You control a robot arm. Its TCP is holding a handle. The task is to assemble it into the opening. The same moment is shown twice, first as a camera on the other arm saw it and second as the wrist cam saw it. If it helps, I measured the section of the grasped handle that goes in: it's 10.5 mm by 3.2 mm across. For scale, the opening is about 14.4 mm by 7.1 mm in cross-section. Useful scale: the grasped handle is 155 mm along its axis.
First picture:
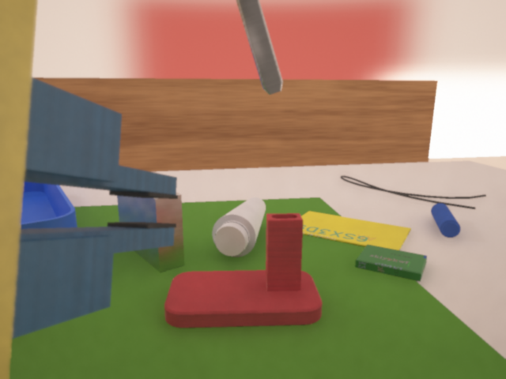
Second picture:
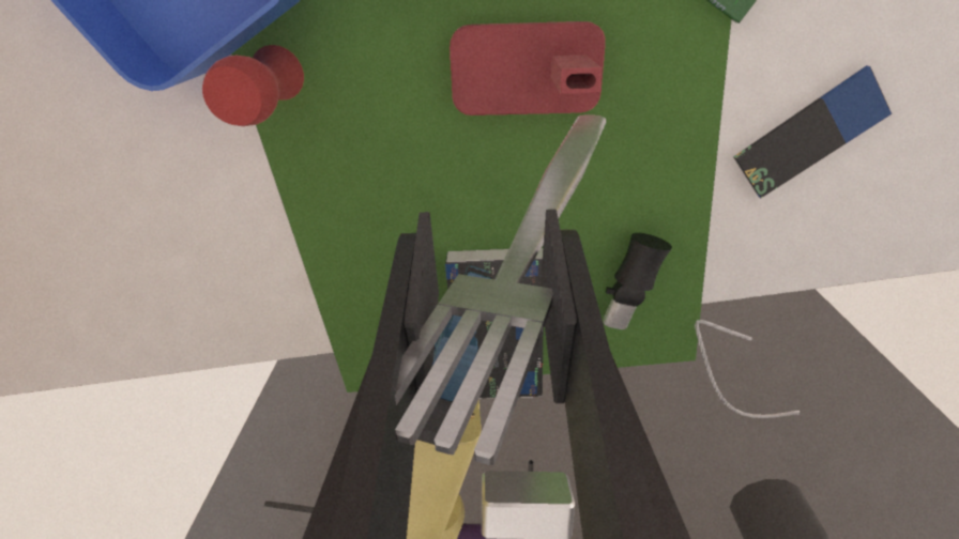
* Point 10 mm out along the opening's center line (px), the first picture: [284, 198]
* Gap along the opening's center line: 65.3 mm
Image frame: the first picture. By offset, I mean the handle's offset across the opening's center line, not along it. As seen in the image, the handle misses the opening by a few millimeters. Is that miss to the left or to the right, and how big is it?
To the left, 6.1 mm
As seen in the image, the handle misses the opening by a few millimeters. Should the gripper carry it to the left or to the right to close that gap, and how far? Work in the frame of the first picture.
To the right, 6.1 mm
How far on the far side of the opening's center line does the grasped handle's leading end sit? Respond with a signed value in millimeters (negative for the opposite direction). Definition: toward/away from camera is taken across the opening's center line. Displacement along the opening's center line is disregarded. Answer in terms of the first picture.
-1.5
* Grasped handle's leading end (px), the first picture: [275, 92]
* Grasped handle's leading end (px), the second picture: [592, 117]
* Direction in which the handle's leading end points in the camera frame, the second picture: [0.31, -0.50, 0.81]
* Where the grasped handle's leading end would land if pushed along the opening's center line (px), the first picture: [273, 217]
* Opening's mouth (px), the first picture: [284, 216]
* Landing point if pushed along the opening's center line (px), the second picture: [567, 83]
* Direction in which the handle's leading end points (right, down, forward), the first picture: [0.31, 0.91, 0.27]
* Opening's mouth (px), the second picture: [580, 81]
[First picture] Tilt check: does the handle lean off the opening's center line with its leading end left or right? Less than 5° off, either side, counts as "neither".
Right
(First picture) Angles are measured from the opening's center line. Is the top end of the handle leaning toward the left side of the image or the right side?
Left side
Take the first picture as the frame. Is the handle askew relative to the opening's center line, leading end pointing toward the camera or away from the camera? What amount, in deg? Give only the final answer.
Away, 3°
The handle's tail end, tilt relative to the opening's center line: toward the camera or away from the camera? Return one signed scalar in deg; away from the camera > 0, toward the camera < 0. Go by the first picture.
-3
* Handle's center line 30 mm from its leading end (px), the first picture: [256, 31]
